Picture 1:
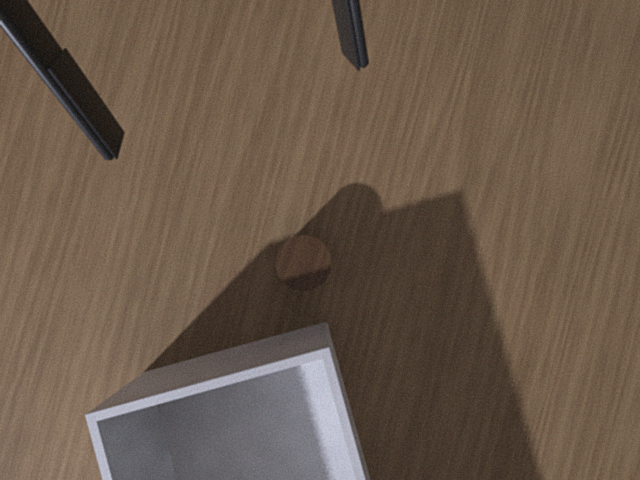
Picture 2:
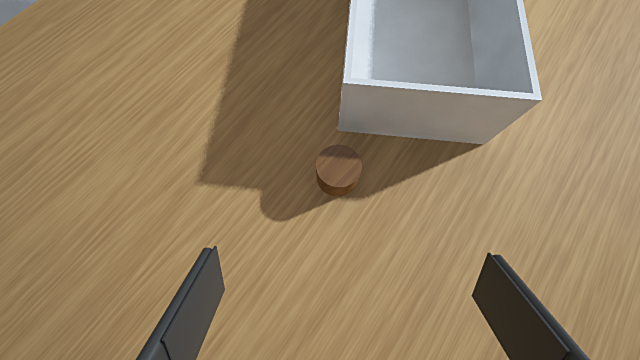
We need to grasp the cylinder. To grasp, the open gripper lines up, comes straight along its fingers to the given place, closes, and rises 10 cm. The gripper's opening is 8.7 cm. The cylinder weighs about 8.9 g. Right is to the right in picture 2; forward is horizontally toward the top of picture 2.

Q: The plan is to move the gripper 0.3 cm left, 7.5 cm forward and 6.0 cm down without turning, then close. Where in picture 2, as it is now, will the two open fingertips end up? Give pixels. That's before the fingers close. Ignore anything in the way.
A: (263, 147) and (398, 149)

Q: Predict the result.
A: It's held firmly, and lifts cleanly.

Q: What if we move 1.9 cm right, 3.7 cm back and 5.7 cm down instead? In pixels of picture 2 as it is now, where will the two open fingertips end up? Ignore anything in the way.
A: (290, 348) and (466, 353)

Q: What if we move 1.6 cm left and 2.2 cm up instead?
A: (131, 267) and (464, 275)

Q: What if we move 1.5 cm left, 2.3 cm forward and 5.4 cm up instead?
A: (42, 129) and (539, 139)

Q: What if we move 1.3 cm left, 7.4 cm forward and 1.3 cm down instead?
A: (221, 105) and (405, 108)

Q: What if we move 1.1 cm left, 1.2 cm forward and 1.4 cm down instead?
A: (210, 237) and (427, 242)

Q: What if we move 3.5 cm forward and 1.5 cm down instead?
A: (243, 183) and (443, 187)

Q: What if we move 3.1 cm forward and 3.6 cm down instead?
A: (253, 205) and (426, 209)
